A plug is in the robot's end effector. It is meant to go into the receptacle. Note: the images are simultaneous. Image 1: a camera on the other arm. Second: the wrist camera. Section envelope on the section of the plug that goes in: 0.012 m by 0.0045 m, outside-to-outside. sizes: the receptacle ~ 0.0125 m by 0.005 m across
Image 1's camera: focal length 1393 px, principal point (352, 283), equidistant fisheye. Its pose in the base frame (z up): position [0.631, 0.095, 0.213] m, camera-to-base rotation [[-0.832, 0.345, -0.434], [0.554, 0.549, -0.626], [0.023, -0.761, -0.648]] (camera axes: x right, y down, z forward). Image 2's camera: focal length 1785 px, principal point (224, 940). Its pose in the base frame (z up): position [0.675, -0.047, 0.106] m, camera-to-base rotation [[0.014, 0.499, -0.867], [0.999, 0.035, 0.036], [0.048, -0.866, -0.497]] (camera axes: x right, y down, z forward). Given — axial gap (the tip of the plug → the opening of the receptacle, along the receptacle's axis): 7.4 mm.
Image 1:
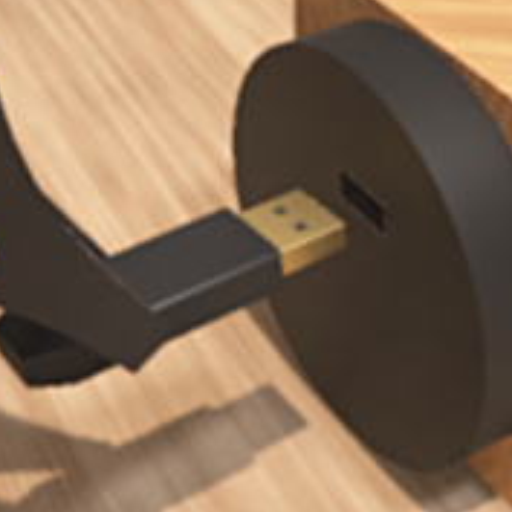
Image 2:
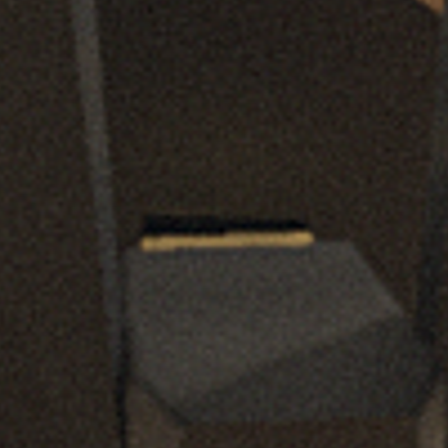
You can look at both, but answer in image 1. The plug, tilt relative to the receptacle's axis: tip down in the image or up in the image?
Up
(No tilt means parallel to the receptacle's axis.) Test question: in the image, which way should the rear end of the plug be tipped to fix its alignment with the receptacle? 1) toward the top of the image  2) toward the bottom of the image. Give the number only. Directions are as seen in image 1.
1
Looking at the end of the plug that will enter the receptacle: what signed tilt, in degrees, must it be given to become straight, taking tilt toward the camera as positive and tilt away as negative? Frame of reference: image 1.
2°
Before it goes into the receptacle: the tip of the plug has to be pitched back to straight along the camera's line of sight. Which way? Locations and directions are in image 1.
Toward the lens
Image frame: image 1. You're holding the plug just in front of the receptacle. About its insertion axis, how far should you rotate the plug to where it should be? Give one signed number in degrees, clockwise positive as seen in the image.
+4°
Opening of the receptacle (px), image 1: (363, 202)
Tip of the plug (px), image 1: (322, 217)
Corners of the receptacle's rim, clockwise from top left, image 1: (340, 168), (386, 210), (385, 236), (340, 194)
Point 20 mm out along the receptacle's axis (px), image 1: (249, 245)
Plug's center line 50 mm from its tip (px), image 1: (24, 348)
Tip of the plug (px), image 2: (226, 269)
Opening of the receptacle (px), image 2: (225, 252)
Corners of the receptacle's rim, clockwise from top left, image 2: (142, 212), (311, 220), (306, 291), (140, 283)
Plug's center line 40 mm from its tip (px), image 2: (276, 408)
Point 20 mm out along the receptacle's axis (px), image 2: (229, 302)
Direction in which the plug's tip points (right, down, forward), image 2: [-0.06, -0.51, 0.86]
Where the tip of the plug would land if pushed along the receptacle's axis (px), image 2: (225, 252)
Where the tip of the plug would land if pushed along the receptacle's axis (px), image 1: (363, 202)
